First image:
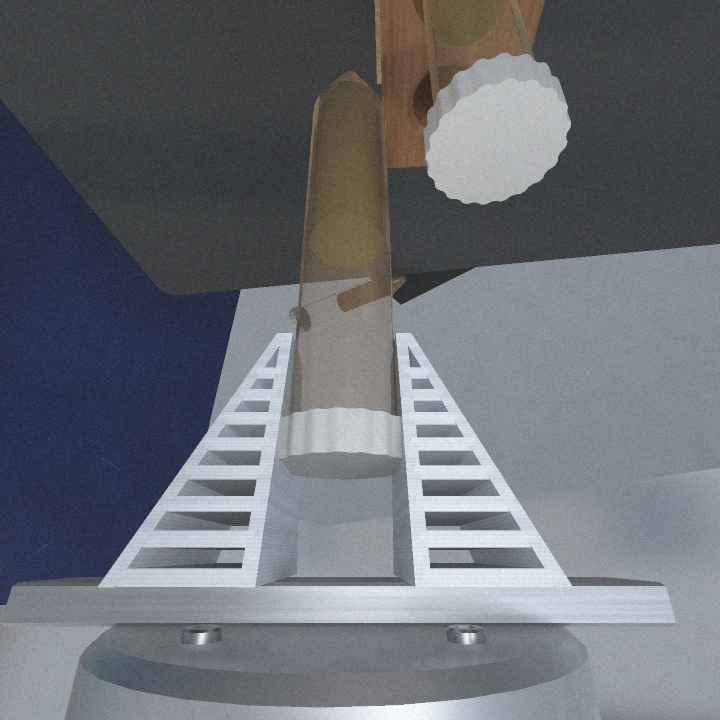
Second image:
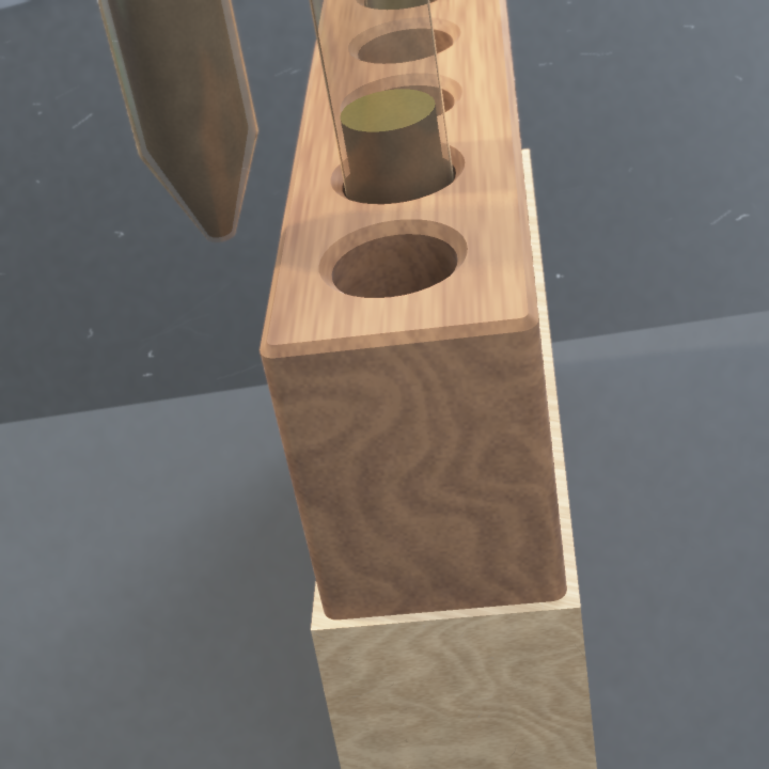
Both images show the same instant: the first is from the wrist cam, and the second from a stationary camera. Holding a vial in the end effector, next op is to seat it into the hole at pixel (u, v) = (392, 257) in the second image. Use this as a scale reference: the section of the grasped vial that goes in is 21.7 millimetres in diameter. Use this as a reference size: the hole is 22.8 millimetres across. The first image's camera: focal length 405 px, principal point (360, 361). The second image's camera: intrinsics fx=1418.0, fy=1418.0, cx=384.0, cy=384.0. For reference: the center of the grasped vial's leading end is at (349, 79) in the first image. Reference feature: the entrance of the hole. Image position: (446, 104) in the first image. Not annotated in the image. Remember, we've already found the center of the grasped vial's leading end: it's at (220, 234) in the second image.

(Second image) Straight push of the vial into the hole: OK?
Not yet. Shift the vial 0.0298 m right and 0.0169 m towards the camera. Then push it straight in.
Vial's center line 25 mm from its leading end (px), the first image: (348, 130)
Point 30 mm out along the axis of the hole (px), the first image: (454, 164)
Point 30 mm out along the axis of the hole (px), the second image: (366, 102)
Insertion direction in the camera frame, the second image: [0.15, 0.80, 0.57]
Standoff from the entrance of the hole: 0.0024 m
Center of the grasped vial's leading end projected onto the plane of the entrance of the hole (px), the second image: (223, 245)
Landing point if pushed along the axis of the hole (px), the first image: (350, 75)
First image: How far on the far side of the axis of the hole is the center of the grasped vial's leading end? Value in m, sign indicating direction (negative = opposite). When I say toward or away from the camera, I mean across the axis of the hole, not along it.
-0.0135
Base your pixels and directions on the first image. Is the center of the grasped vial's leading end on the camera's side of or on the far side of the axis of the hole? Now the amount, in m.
0.0135 m to the camera's side
